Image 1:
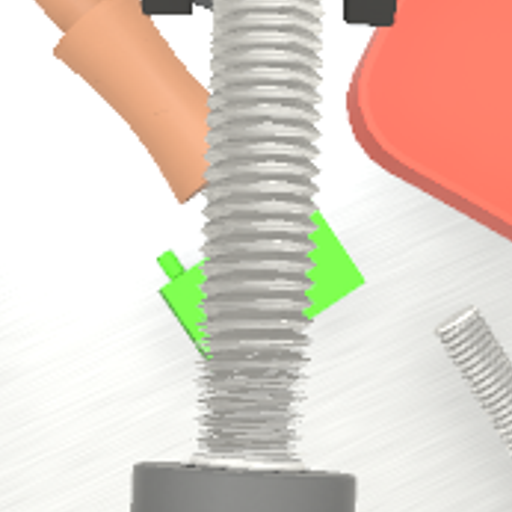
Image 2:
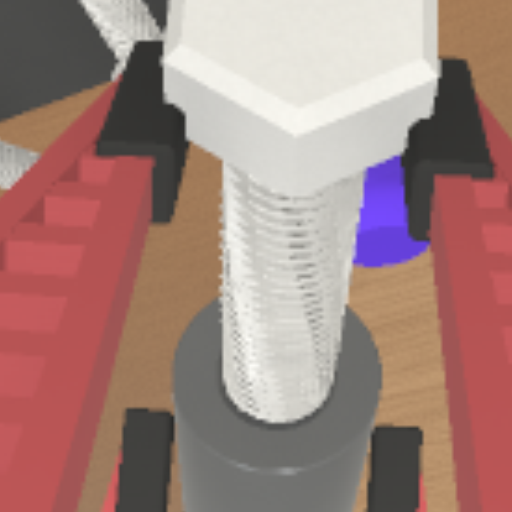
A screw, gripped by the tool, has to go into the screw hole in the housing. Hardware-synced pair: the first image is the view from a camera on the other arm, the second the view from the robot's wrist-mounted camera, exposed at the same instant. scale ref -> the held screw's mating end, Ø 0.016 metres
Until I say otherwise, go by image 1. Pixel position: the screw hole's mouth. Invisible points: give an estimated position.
(245, 468)
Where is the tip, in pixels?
(246, 467)
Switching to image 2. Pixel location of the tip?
(278, 373)
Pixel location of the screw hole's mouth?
(277, 373)
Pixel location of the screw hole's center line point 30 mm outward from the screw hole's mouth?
(283, 277)
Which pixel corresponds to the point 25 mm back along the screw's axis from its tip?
(284, 295)
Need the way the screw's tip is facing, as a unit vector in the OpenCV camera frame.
[0.05, 0.55, 0.83]
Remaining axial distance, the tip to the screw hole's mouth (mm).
0.2 mm
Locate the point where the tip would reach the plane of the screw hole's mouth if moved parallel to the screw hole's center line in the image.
(278, 373)
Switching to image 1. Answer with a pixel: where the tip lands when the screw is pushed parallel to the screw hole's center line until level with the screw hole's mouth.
(246, 468)
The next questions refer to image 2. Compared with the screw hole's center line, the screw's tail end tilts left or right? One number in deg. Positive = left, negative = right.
0
